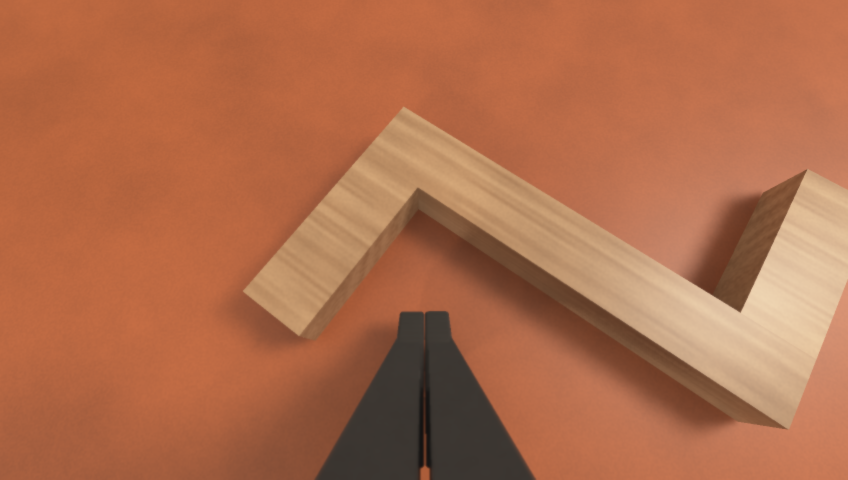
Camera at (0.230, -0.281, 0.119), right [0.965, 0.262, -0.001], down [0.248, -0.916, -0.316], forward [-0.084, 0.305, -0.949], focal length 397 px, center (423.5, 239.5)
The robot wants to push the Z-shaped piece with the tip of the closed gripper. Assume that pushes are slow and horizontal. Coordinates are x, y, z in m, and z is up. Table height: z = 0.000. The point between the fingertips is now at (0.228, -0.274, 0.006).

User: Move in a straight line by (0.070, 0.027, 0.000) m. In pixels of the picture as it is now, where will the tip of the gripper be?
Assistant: (687, 313)

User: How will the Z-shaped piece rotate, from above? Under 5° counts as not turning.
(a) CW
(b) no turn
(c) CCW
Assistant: c
